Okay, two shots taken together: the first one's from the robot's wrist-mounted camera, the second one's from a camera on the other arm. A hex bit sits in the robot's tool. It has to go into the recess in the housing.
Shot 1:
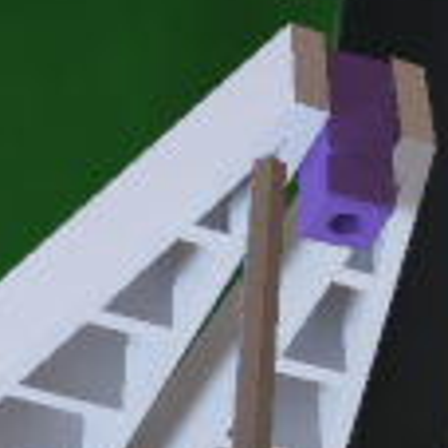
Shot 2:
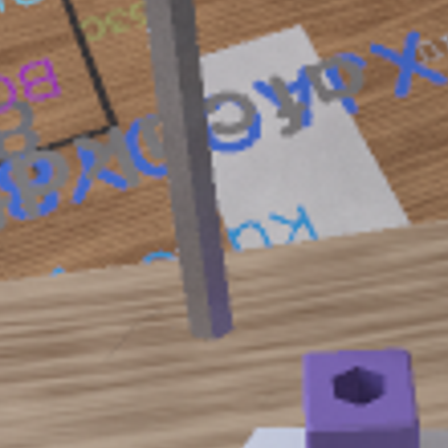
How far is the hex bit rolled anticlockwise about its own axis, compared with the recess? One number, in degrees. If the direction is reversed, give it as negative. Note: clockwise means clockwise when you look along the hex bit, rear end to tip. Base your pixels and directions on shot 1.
9

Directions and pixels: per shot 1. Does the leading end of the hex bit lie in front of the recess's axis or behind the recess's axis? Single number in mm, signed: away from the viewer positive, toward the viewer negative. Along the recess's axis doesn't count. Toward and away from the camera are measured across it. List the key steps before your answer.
Shot 1: tip at [269, 165], recess at [346, 224]
Shot 2: tip at [211, 327], recess at [359, 386]
Let g be the gap along the axis, d the offset away from shot 1's camera, and s the offset to the right in shot 1
s ≈ -9.0 mm
In shot 1 it looks -6.8 mm out along the axis: 0.81 g + 0.58 d + 0.02 s = -6.8
In shot 2 it looks 5.3 mm out along the axis: 0.74 g - 0.63 d + 0.25 s = 5.3
Solving: g = 0.2 mm, d = -11.7 mm
=> -11.7

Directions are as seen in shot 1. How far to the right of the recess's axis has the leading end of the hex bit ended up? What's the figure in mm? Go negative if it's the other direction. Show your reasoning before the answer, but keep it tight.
Tip at [269, 165], recess at [346, 224]
Gap along the axis ≈ 0.2 mm
Pushed straight in, it lands at [269, 163]
Its miss has a component of 77.4 px to the left
Scale that way ≈ 8.6 px/mm
Offset = 77.4 / 8.6 = 9.0 mm
=> -9.0
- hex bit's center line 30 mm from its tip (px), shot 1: [254, 399]
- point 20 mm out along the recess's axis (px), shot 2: [354, 190]
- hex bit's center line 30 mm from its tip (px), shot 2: [171, 27]
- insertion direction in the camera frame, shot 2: [-0.01, 0.90, 0.43]
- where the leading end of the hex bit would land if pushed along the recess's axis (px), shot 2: [211, 329]

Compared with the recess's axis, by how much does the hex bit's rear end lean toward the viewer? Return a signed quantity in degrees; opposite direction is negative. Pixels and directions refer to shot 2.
0

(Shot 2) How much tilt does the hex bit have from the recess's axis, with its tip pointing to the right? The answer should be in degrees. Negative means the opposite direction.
2
